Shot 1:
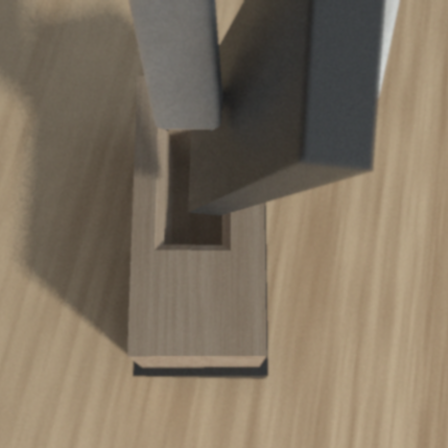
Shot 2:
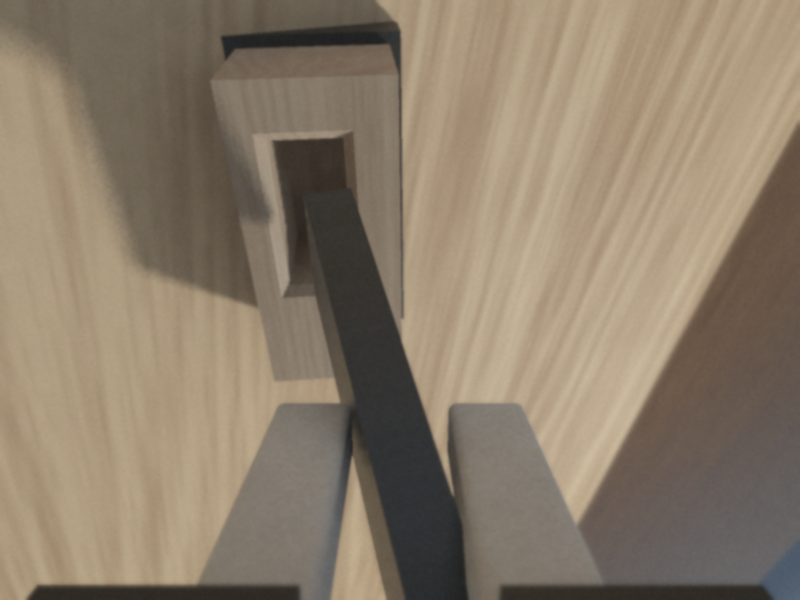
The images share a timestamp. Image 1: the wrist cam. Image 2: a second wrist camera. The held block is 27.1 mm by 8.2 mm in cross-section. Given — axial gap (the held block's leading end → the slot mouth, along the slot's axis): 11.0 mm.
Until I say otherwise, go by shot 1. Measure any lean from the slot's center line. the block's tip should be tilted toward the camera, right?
yes
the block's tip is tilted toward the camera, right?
no
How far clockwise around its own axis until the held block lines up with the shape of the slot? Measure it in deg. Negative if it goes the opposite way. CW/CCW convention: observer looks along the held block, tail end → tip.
-1
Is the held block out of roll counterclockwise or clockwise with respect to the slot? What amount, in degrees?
clockwise, 1 deg
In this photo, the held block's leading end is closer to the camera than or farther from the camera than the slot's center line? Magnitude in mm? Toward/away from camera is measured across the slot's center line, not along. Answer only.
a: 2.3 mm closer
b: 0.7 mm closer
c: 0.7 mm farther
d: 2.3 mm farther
c
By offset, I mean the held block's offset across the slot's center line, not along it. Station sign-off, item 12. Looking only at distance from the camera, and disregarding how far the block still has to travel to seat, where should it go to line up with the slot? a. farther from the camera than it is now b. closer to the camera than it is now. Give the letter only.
b
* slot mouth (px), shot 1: (193, 178)
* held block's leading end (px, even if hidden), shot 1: (207, 155)
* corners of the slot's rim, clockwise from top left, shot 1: (165, 117), (222, 118), (222, 242), (162, 242)
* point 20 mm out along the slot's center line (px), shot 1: (189, 139)
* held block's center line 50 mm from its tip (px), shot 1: (266, 100)
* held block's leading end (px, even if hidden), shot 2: (330, 244)
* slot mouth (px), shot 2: (314, 222)
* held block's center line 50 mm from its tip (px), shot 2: (402, 508)
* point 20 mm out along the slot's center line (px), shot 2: (308, 275)
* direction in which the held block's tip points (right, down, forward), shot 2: [-0.27, -0.78, 0.57]
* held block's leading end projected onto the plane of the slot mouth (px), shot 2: (331, 217)
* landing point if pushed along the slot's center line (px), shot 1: (208, 175)
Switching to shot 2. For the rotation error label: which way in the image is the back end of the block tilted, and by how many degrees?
Right, 14°
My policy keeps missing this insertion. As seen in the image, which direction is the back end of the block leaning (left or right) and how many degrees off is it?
Right, 14 degrees
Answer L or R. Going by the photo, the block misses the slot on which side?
R
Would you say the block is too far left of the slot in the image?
No
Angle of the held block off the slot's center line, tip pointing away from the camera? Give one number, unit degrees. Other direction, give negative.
-15
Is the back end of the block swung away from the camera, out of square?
Yes
